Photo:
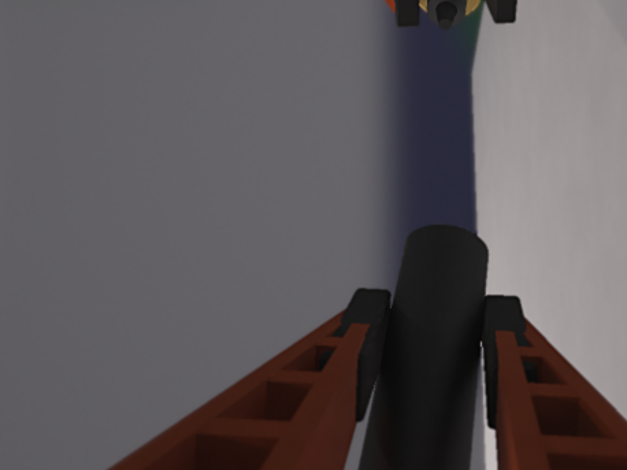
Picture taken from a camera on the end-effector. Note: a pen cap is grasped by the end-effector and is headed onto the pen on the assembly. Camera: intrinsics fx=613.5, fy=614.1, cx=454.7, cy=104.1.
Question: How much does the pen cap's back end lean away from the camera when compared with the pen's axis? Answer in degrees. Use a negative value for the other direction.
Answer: -0.5
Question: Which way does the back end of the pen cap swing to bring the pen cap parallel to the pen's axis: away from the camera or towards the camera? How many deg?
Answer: away, 0.5°
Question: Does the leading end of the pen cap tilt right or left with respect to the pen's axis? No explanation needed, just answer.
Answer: right
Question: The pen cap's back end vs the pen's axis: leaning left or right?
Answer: left
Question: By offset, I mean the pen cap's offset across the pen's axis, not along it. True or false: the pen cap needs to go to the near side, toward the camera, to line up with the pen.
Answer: True
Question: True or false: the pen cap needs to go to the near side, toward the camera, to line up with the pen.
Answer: True
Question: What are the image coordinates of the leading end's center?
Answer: (446, 248)
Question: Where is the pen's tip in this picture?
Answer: (444, 24)
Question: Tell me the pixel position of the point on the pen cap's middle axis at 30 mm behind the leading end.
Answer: (419, 434)
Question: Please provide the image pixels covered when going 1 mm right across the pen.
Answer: 4.1
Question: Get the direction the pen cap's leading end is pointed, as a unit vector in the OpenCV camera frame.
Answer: [0.11, -0.67, 0.73]
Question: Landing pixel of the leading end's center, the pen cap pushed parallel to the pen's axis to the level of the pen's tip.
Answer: (460, 30)
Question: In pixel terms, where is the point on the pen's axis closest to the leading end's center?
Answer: (424, 242)
